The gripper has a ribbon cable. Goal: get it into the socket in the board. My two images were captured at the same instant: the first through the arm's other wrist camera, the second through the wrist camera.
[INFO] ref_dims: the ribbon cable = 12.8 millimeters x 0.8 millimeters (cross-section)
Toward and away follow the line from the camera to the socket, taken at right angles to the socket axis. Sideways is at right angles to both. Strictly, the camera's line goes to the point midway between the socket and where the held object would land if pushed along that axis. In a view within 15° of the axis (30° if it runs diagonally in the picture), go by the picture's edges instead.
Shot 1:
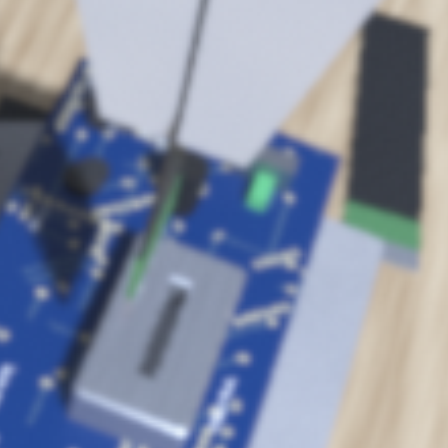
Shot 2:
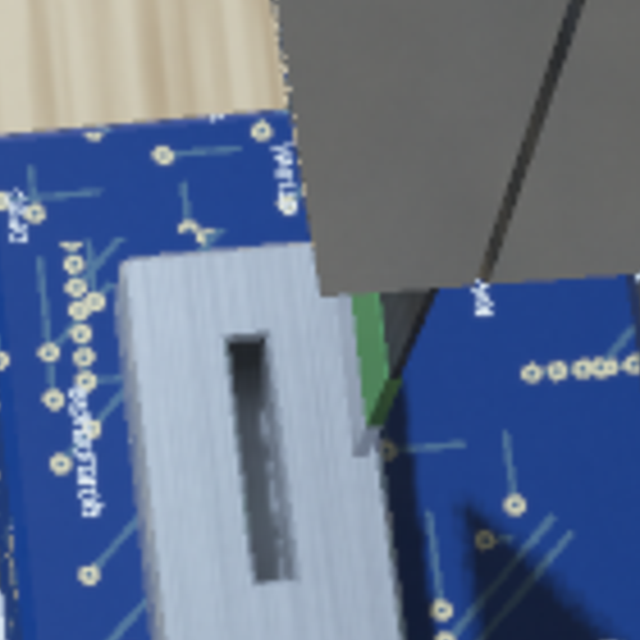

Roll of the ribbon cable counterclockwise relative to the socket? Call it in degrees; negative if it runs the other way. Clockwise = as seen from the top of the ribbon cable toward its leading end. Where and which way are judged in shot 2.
-1
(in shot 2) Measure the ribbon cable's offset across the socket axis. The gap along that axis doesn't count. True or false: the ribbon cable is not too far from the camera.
False
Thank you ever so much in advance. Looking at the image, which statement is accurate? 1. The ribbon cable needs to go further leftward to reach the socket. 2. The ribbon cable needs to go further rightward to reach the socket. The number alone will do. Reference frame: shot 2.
1
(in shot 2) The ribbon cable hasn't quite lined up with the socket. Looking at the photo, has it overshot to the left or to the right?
It has overshot to the right.
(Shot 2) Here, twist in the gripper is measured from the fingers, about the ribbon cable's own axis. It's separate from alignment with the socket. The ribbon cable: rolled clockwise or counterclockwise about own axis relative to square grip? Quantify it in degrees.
1° clockwise
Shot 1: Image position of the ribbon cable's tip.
(141, 279)
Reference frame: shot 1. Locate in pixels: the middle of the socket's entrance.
(164, 326)
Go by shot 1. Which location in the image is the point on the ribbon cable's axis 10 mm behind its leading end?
(159, 215)
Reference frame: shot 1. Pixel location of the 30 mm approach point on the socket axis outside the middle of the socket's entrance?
(233, 140)
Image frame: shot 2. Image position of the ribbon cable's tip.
(347, 341)
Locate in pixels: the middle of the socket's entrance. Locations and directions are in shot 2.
(261, 457)
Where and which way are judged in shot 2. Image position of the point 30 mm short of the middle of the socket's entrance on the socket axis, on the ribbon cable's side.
(322, 213)
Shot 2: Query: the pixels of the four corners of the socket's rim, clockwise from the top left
(228, 340), (266, 336), (294, 577), (256, 580)
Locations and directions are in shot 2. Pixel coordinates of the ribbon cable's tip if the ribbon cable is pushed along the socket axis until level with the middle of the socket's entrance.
(328, 408)
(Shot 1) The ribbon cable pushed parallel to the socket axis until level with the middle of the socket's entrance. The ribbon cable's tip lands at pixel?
(123, 330)
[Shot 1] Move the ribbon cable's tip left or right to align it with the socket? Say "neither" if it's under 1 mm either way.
Right
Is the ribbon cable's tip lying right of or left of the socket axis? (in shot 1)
Left
